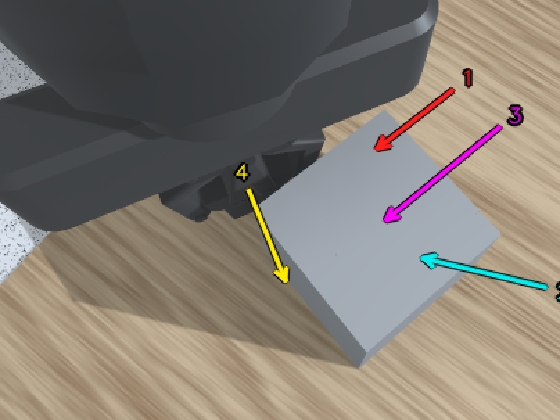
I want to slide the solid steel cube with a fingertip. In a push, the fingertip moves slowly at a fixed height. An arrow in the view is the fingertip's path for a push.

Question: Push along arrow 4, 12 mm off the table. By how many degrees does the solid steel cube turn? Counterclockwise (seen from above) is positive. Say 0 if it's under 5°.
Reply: 18
